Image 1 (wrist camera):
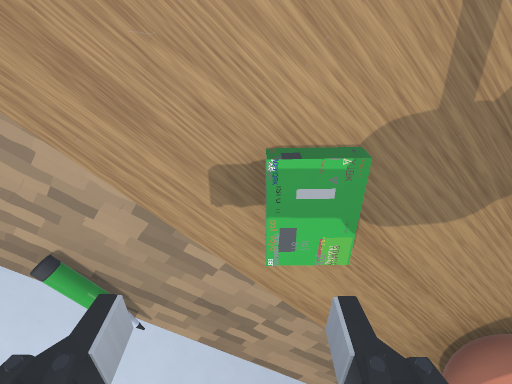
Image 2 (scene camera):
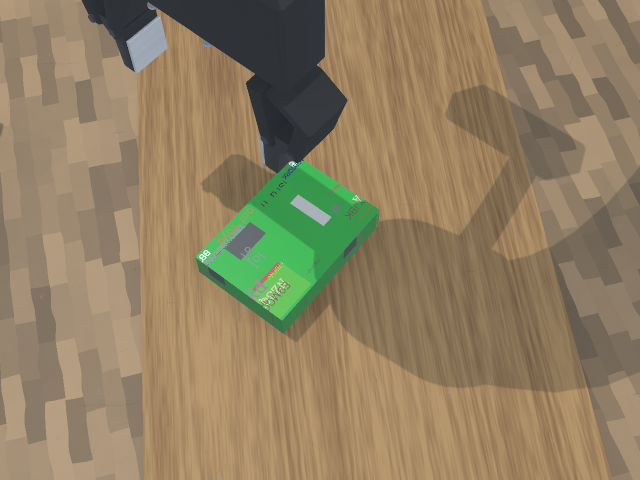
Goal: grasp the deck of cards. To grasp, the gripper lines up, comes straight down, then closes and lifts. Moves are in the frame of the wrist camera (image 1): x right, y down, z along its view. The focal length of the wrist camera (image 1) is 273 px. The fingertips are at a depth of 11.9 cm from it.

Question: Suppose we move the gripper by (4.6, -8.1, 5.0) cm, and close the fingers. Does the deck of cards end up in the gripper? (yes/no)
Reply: yes

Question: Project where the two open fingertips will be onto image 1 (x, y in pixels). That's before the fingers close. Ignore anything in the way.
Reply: (241, 144) and (382, 146)

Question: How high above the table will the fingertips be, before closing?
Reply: 0.6 cm

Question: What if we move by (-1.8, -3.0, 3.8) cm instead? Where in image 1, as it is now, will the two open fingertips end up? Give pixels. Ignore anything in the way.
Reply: (128, 229) and (280, 230)

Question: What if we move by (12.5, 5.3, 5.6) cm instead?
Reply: (365, 356) and (500, 357)
